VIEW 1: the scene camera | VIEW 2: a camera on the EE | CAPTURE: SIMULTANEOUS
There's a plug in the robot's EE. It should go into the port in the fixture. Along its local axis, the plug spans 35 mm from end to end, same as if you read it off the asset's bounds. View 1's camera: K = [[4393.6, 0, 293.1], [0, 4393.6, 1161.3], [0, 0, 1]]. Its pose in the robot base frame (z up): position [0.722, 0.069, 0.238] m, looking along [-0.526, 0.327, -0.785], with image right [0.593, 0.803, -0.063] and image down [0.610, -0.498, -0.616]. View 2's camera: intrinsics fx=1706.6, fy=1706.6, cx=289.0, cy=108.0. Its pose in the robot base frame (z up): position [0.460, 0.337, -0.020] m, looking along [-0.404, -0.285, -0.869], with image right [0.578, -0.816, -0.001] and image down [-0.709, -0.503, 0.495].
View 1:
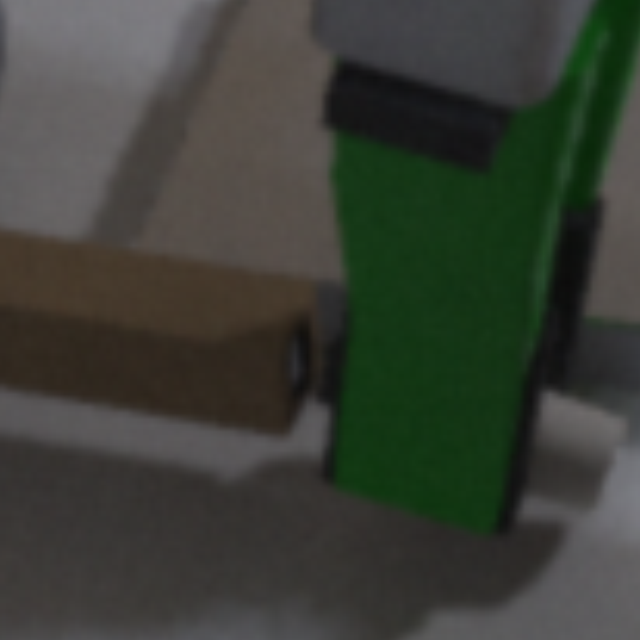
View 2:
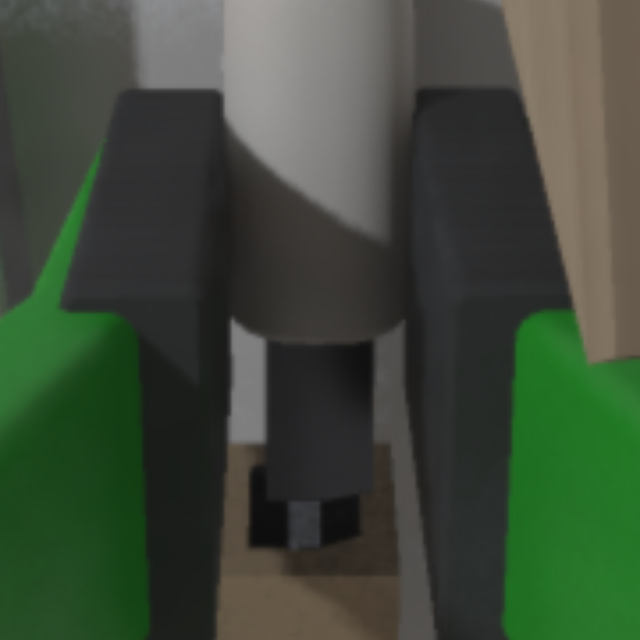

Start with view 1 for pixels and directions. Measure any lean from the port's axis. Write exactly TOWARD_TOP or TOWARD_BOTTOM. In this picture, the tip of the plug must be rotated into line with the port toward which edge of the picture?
TOWARD_BOTTOM

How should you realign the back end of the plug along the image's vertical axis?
Tilt it up

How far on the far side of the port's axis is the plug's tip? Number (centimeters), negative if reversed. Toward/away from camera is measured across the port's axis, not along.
-0.12

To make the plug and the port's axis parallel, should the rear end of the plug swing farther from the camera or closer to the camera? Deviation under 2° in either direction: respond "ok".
Closer

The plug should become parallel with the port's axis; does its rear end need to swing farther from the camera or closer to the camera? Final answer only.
Closer

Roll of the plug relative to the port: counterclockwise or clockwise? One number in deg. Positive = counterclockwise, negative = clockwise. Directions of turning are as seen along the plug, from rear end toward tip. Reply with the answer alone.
0.1
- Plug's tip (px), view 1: [327, 366]
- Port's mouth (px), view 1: [301, 360]
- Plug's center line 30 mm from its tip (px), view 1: [566, 453]
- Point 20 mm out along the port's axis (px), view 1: [464, 387]
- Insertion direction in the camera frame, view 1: [-0.95, -0.21, 0.24]
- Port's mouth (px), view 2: [304, 505]
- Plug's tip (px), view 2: [319, 474]
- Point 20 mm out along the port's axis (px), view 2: [304, 275]
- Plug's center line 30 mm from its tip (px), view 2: [318, 56]
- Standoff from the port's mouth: 0.36 cm
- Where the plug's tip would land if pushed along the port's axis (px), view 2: [319, 512]
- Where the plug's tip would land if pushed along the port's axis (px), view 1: [298, 361]

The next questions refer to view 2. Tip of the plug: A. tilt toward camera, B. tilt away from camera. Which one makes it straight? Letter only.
B
